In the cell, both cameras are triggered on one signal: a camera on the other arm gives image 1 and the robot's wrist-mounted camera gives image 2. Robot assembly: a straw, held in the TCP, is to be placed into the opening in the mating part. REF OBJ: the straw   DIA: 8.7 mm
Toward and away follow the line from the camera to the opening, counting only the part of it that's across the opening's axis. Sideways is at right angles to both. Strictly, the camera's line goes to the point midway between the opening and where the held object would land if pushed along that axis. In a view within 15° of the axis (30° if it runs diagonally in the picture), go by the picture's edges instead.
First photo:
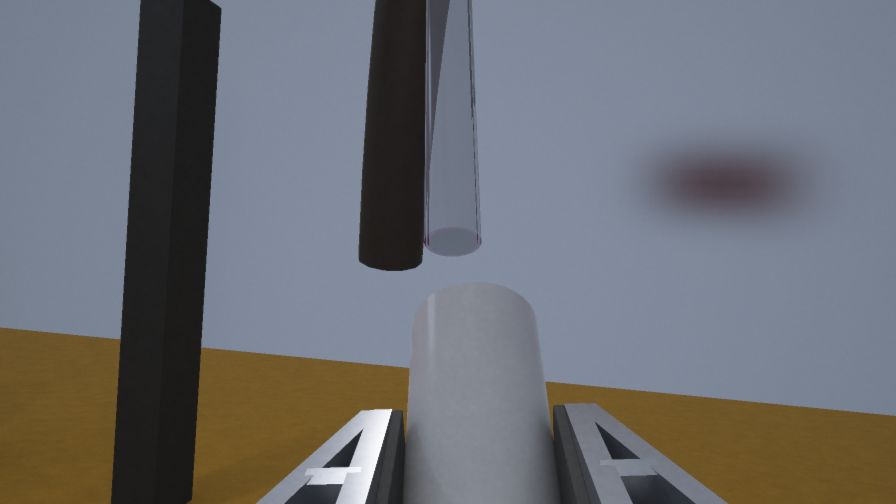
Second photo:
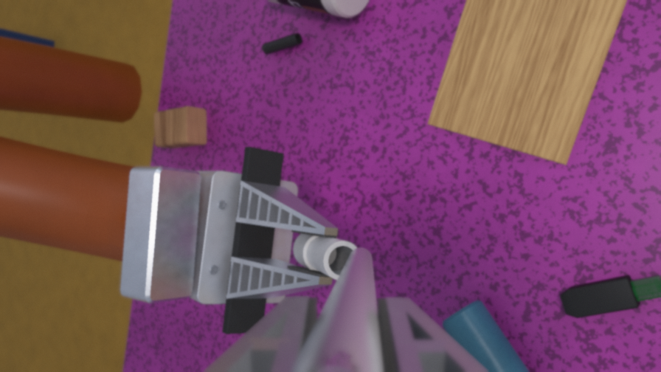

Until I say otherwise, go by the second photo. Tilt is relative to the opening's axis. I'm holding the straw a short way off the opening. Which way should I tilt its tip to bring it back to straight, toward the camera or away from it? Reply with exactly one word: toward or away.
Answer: toward

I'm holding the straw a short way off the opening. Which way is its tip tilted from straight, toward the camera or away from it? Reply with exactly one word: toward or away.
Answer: away

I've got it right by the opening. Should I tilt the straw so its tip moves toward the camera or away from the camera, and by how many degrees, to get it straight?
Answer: Tip toward the camera, 19°

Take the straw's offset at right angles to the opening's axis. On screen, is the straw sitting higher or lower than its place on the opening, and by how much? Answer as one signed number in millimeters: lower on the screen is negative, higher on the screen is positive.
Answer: +3 mm
